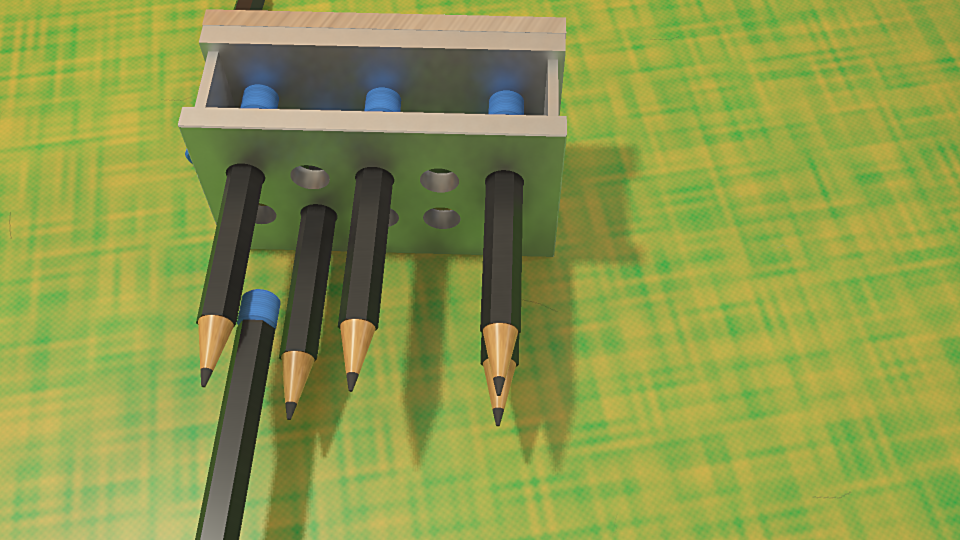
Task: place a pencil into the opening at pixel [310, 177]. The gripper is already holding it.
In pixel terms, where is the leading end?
(261, 297)

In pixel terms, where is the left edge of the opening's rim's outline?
(290, 173)

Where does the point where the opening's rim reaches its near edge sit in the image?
(312, 165)

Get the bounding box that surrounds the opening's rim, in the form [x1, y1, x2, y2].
[290, 165, 329, 189]

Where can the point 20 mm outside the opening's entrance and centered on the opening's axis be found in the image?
(301, 233)

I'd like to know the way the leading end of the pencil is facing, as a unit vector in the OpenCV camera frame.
[0.04, -0.84, 0.55]

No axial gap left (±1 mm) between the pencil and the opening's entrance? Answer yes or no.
No

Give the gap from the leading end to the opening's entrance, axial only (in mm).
35.0 mm

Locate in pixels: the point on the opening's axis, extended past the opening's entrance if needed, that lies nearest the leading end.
(294, 279)

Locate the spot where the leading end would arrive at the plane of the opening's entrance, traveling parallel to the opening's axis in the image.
(279, 197)

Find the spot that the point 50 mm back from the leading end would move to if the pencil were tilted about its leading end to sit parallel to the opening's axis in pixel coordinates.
(232, 465)

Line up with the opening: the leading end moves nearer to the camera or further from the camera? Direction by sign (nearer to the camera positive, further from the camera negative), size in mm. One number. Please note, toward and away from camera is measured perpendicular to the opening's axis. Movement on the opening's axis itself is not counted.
12.6

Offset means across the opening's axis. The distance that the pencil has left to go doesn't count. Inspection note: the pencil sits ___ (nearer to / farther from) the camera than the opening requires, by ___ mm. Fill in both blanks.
Farther from, 12.6 mm
